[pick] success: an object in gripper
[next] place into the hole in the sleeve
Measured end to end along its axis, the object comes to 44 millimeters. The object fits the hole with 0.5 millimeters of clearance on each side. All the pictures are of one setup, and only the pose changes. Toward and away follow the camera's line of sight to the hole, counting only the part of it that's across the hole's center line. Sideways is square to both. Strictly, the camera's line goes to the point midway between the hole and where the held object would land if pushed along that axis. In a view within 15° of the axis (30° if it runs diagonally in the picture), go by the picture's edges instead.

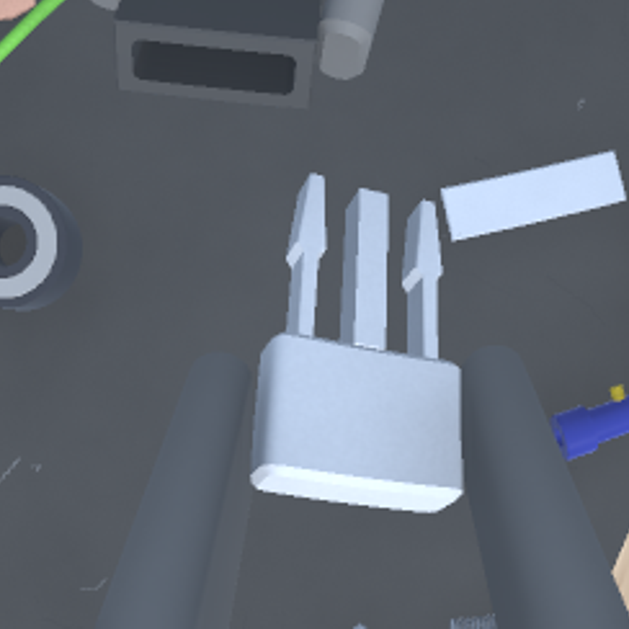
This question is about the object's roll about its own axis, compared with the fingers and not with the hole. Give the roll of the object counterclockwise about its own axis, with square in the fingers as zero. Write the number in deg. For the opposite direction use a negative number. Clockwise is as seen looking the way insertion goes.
-21

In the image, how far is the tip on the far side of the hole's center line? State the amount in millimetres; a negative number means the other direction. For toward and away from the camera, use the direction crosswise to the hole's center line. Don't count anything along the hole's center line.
18.3

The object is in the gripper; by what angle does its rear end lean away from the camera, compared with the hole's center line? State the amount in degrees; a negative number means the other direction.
9

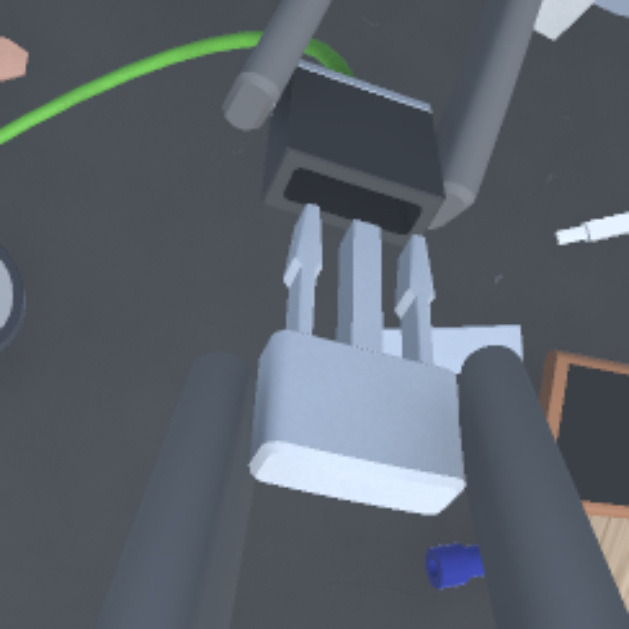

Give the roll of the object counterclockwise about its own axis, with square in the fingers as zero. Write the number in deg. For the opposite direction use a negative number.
-23

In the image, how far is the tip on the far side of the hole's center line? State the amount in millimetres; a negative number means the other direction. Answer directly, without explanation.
-2.2

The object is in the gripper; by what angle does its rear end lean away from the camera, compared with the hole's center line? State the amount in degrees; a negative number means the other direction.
3

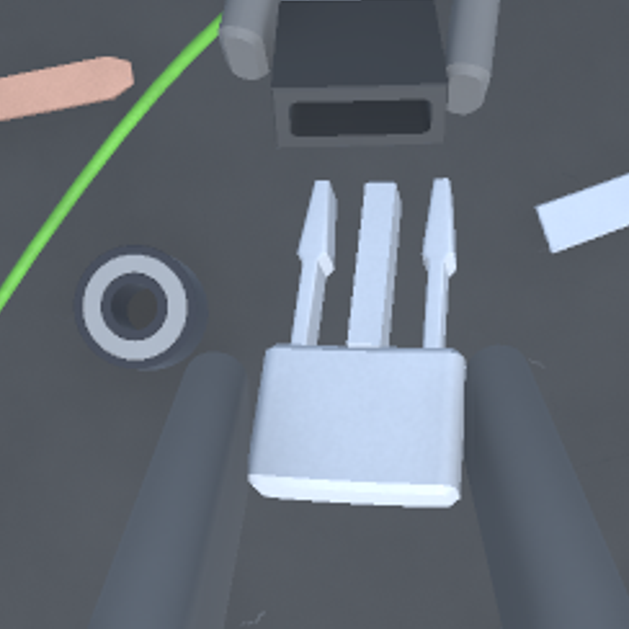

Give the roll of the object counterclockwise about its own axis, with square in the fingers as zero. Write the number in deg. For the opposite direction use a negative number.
10

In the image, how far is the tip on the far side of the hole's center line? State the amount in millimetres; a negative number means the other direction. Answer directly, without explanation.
-0.1

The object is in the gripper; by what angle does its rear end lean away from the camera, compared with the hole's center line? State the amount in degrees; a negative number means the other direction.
15

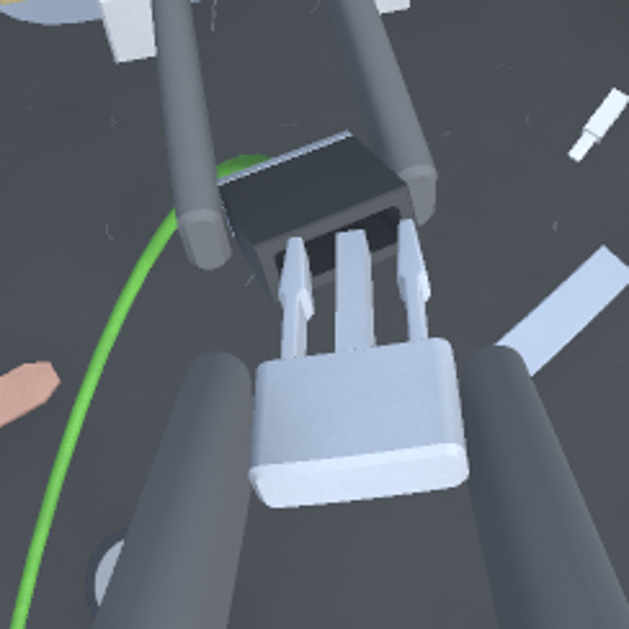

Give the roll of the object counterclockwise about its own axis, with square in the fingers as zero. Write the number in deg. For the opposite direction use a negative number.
10

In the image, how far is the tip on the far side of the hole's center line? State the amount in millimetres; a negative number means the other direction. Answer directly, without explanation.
-5.2

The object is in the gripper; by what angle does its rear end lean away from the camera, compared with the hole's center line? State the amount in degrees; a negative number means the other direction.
1

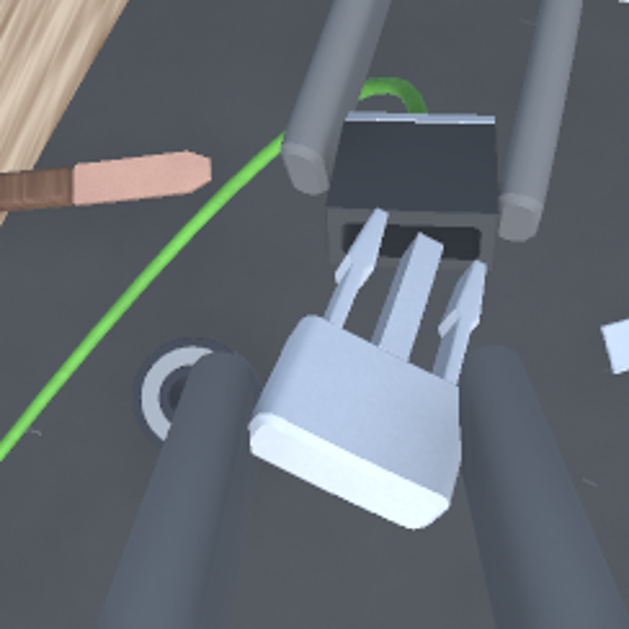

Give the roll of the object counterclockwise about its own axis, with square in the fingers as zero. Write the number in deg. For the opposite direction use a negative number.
-26

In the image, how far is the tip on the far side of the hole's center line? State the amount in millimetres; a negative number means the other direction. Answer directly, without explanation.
-4.4

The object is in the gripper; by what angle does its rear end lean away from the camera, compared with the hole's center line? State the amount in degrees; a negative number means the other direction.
0

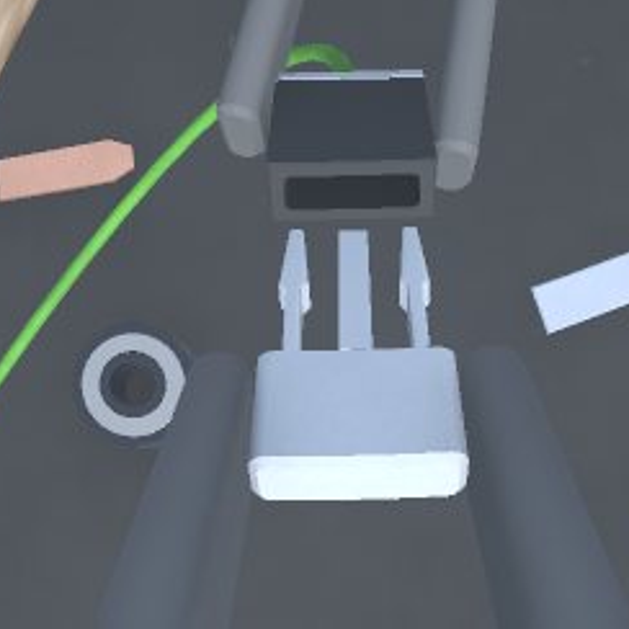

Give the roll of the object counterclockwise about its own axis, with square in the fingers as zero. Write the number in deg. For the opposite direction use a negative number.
0

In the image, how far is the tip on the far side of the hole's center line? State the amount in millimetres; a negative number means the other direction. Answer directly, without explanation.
0.0

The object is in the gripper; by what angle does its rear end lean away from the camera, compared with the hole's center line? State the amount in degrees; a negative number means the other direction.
0

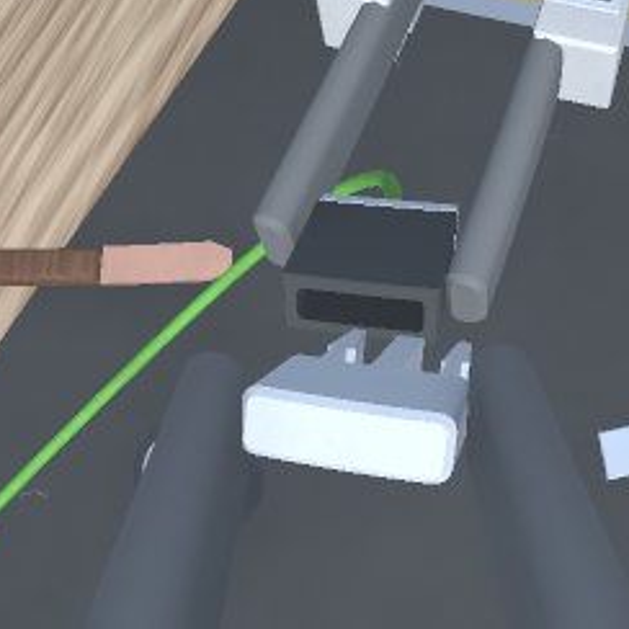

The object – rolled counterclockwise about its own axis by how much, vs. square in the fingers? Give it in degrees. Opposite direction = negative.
-7

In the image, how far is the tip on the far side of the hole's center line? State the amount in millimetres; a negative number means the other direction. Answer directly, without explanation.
-4.1

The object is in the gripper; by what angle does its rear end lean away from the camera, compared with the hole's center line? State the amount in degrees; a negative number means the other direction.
-25

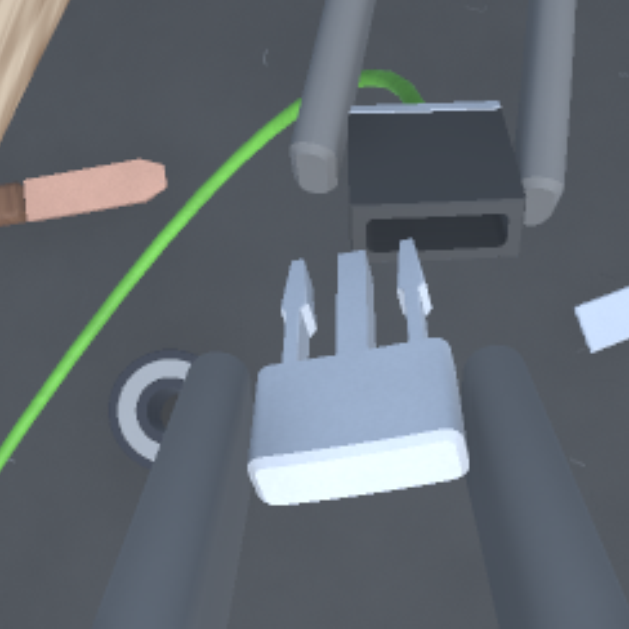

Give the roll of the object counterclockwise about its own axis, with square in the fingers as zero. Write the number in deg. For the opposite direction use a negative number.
12

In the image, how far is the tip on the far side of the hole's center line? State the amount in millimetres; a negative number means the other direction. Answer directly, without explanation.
1.6

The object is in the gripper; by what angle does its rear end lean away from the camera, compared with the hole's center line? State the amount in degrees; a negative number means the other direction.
-7
